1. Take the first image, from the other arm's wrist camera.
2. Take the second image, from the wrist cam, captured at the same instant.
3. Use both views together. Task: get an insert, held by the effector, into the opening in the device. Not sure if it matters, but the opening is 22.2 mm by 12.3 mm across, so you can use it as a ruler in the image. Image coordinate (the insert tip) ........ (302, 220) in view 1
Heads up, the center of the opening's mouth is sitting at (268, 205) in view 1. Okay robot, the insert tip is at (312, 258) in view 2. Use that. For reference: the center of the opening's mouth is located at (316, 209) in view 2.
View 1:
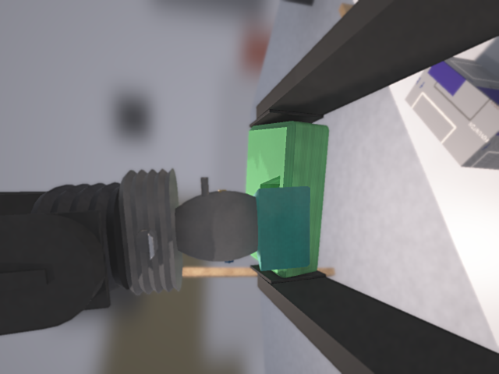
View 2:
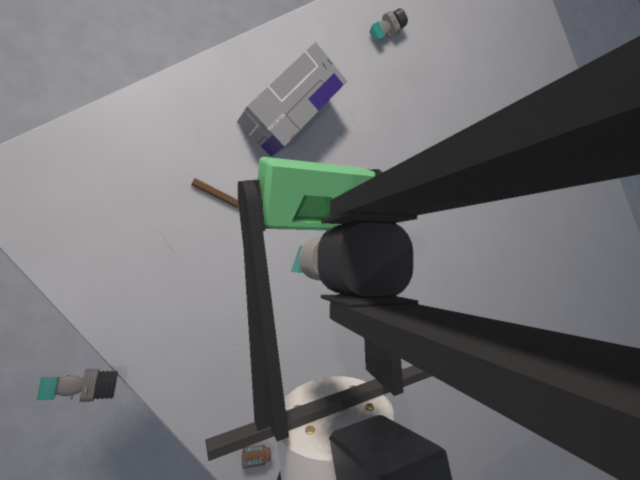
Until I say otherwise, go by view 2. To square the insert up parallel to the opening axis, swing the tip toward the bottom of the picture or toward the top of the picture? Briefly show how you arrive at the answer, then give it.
Tip at (312, 258)
50 mm back along its center line: (360, 259)
If it were straight, that would be at (367, 312)
The difference has a component of 50.2 px toward the top of the picture
At about 2.78 px/mm, that's 50.2 / 2.78 = 18.1 mm
Its rear end leans asin(18.1 / 50) = 21° that way, so its tip points toward the bottom of the picture
Answer: Up
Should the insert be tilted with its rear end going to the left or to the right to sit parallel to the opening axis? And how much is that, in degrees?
2° right
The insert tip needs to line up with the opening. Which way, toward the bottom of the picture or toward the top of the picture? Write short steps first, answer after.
Tip at (312, 258), opening at (316, 209)
Gap along the axis ≈ 3.0 mm
Pushed straight in, it lands at (310, 256)
Its miss has a component of 46.0 px toward the bottom of the picture
Scale that way ≈ 2.09 px/mm
Offset = 46.0 / 2.09 = 22.0 mm
Answer: Up
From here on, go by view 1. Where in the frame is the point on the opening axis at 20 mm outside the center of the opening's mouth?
(214, 208)
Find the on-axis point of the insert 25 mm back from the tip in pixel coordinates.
(210, 227)
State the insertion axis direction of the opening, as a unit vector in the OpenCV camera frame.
[0.88, -0.02, 0.48]
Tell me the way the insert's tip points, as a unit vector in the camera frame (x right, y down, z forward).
[0.99, -0.05, 0.13]
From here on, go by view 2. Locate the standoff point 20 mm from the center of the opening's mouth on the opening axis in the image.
(335, 221)
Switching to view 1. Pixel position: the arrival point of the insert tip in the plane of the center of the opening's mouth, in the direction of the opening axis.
(311, 220)
